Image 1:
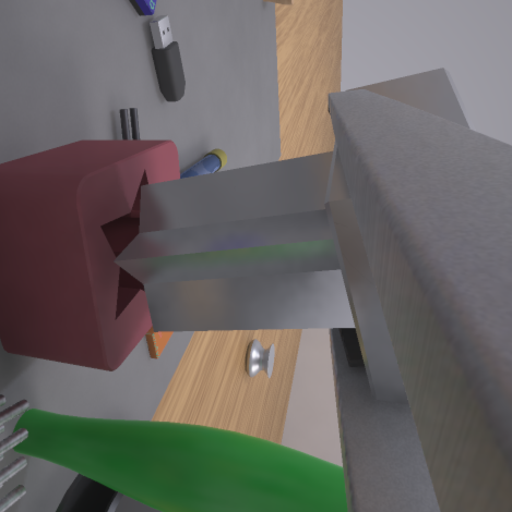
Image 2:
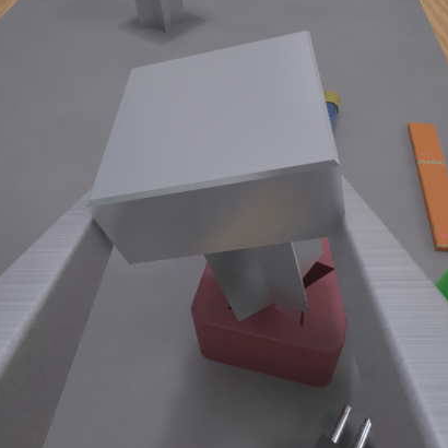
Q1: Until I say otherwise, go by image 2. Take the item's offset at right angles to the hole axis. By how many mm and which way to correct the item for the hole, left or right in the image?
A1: 1.4 mm right

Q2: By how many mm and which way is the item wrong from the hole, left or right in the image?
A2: 1.4 mm left

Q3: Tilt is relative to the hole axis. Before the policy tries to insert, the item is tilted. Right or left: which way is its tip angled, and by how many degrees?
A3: Right, 12.0 degrees

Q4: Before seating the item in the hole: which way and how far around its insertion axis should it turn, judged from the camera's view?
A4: clockwise 14.5°

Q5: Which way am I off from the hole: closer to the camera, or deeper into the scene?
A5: Closer to the camera.

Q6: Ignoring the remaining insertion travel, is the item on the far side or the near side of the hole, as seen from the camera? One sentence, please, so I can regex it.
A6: It is on the near side.

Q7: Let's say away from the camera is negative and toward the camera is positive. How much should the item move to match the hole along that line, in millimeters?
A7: -6.3 mm
